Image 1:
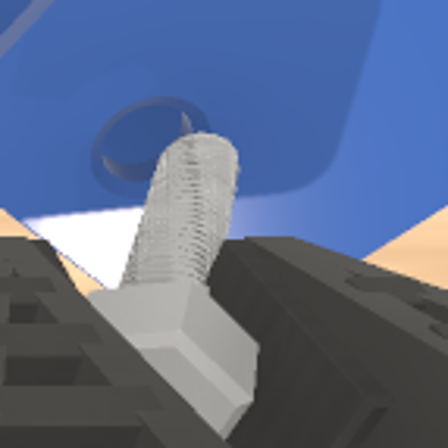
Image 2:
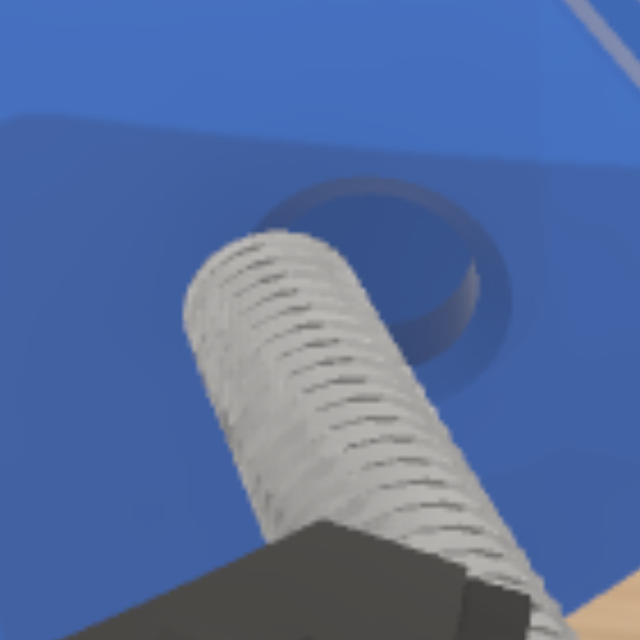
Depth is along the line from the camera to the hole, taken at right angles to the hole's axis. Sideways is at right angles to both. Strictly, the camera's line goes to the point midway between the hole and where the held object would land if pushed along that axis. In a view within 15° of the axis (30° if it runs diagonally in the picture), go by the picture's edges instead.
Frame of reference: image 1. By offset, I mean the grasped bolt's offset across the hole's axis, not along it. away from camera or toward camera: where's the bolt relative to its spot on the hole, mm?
away from camera, 2.9 mm
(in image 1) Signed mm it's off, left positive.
-3.4 mm
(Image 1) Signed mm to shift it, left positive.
3.4 mm
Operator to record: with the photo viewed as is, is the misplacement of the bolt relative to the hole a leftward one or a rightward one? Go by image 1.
Rightward
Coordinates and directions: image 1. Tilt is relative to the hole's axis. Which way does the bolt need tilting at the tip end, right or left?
Left
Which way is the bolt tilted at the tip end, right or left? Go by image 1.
Right
